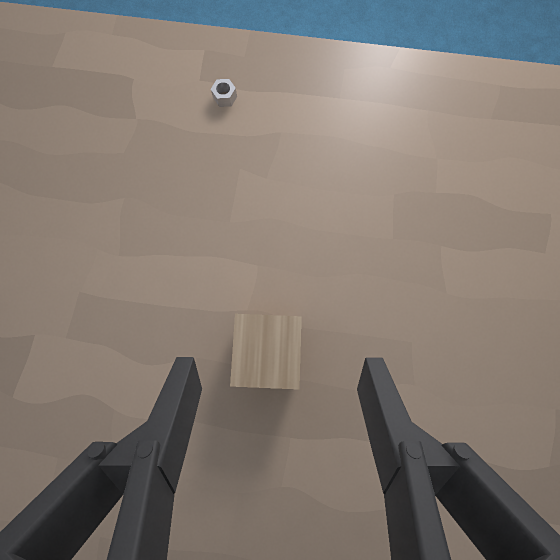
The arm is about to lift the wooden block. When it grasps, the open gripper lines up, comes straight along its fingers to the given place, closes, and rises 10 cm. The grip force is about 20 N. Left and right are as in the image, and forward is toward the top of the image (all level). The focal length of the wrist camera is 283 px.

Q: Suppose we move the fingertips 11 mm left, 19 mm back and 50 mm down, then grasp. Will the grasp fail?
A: Yes

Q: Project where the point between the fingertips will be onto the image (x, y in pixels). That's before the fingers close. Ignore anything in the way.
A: [262, 392]
